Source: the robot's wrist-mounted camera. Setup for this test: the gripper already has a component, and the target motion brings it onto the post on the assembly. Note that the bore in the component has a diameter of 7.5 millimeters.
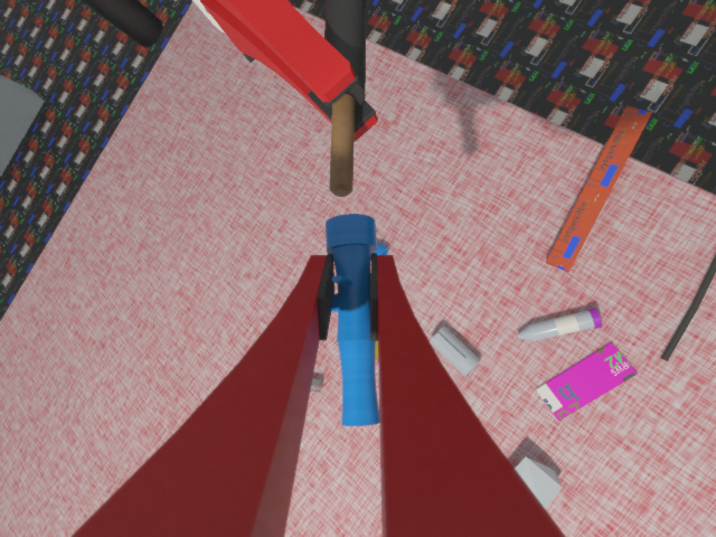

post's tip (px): (341, 193)
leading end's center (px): (350, 221)
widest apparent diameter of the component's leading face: 50 px
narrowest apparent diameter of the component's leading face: 16 px
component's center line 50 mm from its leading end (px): (360, 402)
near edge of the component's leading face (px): (351, 213)
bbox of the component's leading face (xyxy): [325, 213, 375, 229]
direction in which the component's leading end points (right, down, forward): [-0.06, -0.97, 0.22]
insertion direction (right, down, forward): [0.01, -0.95, 0.33]

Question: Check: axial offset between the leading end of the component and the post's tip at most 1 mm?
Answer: no
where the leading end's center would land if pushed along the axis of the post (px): (350, 196)

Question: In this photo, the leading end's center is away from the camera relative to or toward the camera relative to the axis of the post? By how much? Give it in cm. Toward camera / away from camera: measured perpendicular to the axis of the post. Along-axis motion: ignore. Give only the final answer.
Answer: away, 0.1 cm

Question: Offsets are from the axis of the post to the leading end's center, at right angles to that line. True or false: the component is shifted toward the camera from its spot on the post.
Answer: False

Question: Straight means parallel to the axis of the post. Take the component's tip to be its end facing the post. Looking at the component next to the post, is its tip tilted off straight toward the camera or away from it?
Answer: Its tip is tilted off toward the camera.

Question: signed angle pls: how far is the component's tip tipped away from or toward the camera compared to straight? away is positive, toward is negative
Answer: -6.0°
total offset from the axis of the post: 0.3 cm
